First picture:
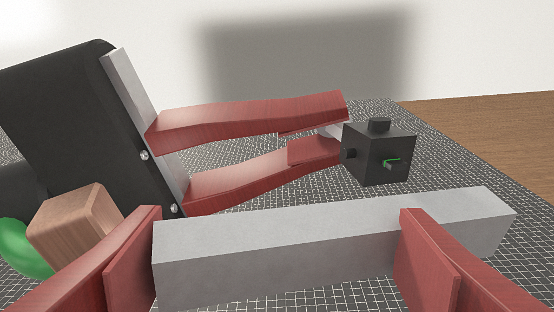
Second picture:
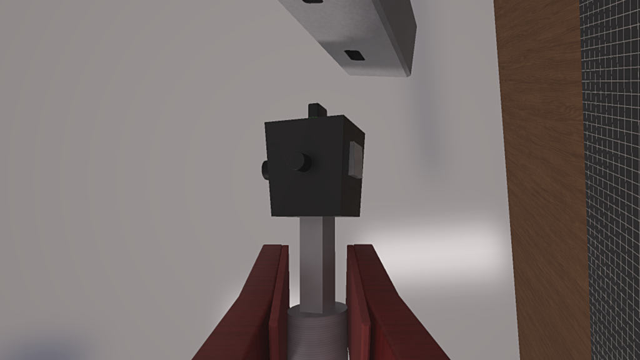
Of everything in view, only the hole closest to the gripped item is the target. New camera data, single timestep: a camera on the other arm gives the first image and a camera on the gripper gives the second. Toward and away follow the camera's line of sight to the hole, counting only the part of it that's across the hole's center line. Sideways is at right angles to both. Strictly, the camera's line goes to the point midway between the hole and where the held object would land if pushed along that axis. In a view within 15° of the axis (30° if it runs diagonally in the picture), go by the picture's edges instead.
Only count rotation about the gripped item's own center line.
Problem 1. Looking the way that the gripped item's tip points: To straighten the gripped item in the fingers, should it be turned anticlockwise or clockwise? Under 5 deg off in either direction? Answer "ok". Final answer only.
clockwise
